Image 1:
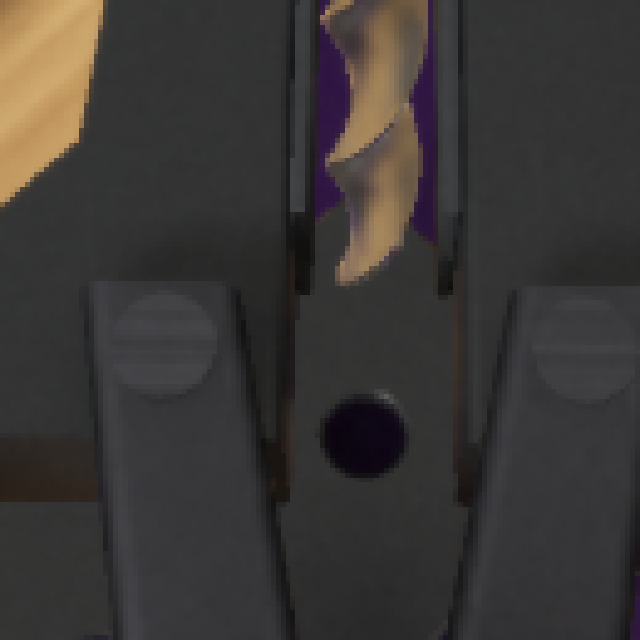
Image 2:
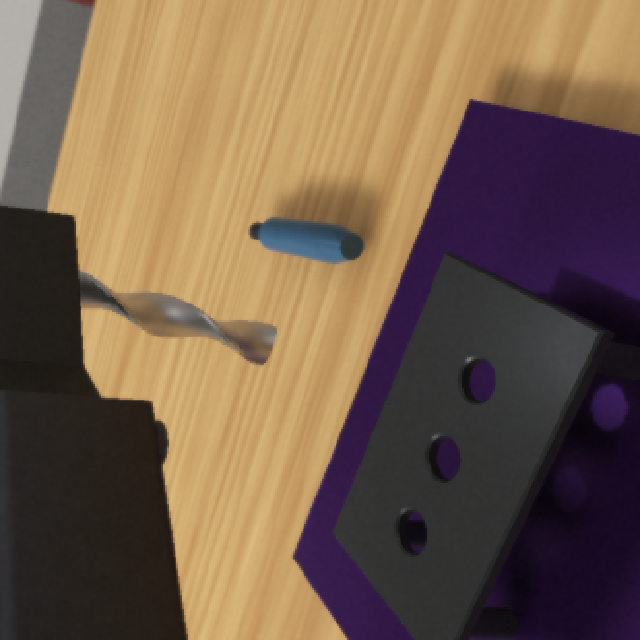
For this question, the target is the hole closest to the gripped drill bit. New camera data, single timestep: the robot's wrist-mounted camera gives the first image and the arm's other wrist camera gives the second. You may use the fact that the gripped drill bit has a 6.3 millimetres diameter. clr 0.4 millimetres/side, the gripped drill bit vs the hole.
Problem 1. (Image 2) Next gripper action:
Tilt the gripped drill bit's tail end 6° down in the image and 3° toward the camera, pivoting on its leading end. Then guide it straight in.
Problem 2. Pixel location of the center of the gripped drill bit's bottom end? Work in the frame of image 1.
(370, 254)
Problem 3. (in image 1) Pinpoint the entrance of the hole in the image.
(365, 433)
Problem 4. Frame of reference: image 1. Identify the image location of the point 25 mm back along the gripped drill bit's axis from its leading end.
(375, 44)
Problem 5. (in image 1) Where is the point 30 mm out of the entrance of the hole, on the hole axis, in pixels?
(365, 303)
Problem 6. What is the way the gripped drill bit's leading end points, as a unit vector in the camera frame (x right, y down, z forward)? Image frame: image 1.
[-0.01, 0.64, 0.77]
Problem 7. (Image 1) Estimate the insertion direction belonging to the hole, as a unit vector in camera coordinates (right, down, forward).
[0.00, 0.55, 0.84]
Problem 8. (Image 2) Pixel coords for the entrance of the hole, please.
(475, 379)
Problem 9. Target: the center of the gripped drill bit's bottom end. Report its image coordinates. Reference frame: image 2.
(268, 345)
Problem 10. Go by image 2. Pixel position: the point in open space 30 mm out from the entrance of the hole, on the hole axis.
(317, 355)
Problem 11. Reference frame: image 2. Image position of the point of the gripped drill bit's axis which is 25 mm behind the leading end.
(112, 301)
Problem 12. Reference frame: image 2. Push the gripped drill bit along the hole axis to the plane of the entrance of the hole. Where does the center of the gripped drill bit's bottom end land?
(477, 378)
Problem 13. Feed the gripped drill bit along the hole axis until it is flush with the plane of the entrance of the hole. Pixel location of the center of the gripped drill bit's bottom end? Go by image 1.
(368, 431)
